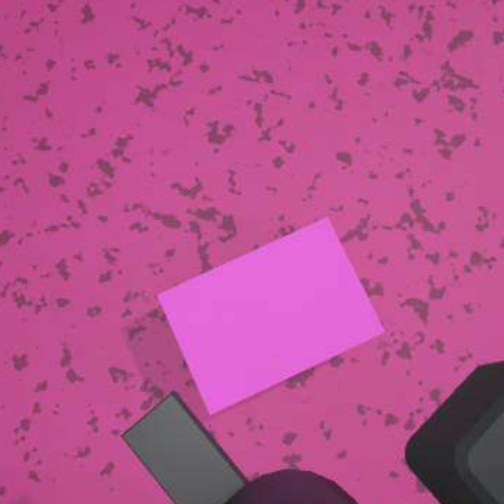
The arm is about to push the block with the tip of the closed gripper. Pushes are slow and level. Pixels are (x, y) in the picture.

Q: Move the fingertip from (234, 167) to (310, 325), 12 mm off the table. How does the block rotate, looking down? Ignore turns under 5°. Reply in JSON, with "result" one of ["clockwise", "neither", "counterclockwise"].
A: {"result": "clockwise"}

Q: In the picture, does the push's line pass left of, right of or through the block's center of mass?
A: Right of it

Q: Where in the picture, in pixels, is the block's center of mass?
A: (269, 315)
